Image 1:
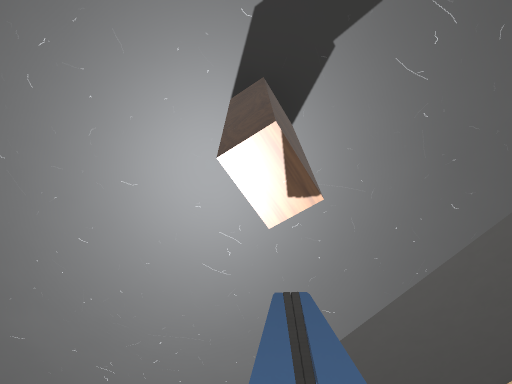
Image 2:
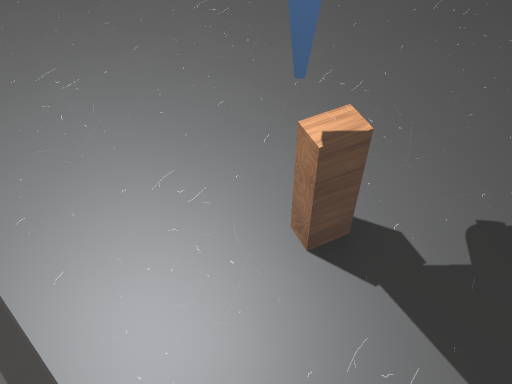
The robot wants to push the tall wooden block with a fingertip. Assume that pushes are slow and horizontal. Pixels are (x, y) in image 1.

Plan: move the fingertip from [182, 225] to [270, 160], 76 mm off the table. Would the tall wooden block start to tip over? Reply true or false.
true
